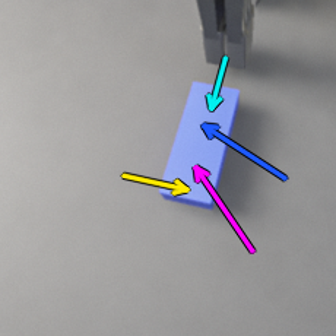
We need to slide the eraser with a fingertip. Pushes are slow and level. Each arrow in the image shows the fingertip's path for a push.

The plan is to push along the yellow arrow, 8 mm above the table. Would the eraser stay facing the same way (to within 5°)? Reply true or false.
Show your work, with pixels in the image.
The push goes from [123, 175] to [186, 189].
In the image, it goes mostly right.
The center of mass is at [202, 143].
The push's line passes below the center of mass.
Pushing right, below the center of mass, turns it counterclockwise.
Answer: false
